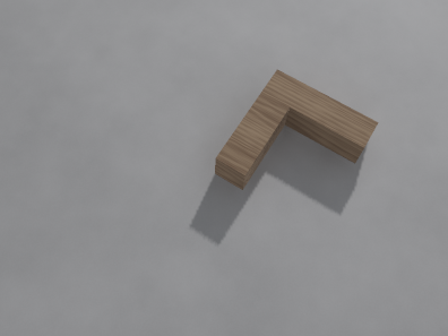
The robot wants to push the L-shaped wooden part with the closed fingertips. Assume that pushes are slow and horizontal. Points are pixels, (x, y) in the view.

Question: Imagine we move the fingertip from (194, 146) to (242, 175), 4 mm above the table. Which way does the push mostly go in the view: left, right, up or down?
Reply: right

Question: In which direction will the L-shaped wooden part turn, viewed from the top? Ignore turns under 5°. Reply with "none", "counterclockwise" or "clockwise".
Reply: counterclockwise
